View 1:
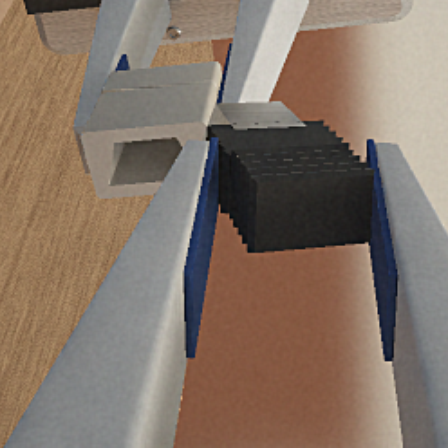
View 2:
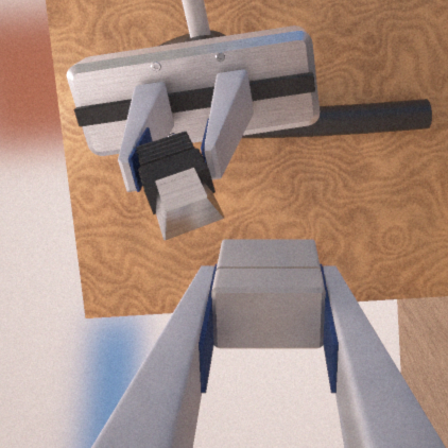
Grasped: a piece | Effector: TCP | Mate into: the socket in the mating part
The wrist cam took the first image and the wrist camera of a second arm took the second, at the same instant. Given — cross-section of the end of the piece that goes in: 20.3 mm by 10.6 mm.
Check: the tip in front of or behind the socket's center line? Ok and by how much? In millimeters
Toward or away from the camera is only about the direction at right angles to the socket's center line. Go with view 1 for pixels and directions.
in front, 20.1 mm

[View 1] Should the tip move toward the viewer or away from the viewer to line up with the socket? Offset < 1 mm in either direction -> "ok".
away

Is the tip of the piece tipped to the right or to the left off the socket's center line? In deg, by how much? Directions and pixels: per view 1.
left, 14°

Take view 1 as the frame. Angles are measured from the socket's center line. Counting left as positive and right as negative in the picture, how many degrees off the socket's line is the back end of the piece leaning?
-14°

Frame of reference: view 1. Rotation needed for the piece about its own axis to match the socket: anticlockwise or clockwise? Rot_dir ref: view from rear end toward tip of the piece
anticlockwise

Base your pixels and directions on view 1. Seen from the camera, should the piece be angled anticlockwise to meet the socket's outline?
Yes

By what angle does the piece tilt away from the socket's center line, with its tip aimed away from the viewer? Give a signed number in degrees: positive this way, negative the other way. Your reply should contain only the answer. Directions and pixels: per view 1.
21
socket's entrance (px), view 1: [150, 161]
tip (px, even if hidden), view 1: [246, 127]
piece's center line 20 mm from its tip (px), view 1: [272, 160]
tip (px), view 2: [191, 217]
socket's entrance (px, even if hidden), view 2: [268, 266]
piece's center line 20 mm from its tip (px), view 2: [177, 183]
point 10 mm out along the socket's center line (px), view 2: [268, 250]
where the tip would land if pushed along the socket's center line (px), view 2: [186, 229]
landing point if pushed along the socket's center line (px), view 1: [249, 104]

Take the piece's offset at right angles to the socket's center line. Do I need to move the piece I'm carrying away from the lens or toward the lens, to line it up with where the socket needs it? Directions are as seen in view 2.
I need to move it away from the lens.

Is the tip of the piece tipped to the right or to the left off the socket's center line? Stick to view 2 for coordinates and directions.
right

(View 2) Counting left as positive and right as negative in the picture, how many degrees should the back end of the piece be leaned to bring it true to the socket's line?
-23°
